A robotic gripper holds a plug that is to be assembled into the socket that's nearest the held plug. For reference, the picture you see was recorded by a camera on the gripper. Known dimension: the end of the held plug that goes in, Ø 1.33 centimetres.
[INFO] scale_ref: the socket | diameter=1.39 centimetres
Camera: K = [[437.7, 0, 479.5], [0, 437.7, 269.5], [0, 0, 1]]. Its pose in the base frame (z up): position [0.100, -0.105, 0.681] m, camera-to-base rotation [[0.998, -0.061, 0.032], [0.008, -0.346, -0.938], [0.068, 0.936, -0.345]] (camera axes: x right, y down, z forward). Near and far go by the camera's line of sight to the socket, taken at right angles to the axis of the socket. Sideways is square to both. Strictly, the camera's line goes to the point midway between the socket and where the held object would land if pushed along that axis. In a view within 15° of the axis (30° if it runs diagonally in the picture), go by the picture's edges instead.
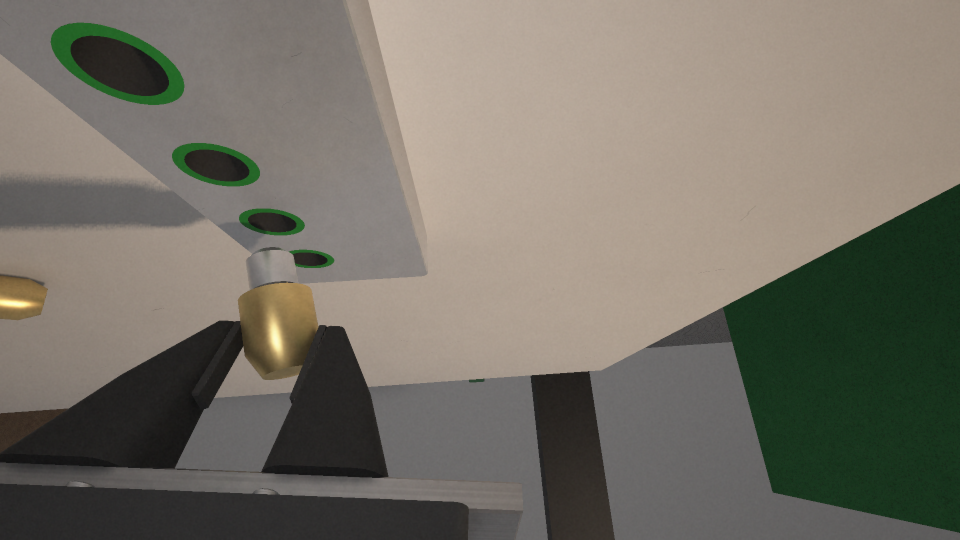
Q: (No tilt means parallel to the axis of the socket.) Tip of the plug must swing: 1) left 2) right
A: 2
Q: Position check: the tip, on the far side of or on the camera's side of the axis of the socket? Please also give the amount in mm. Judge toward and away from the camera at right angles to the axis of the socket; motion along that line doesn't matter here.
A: 0.2 mm to the camera's side
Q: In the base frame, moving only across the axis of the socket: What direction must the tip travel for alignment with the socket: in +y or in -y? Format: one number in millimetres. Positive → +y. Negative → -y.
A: -0.2
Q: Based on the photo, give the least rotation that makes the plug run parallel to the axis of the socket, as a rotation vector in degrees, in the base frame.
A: [-1, -13, 0]
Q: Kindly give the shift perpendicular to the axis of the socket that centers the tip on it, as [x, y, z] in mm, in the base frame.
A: [-0.1, -0.2, 0.0]
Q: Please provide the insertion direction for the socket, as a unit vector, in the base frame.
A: [0.00, 0.00, -1.00]
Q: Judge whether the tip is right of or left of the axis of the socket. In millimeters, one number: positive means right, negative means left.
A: 0.0
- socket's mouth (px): [272, 222]
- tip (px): [269, 254]
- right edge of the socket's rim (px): [296, 225]
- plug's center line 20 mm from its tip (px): [279, 315]
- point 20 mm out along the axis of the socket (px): [266, 283]
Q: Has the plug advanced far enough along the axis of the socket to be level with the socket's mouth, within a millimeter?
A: no
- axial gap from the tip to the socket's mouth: 10.8 mm
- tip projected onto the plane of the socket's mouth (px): [272, 222]
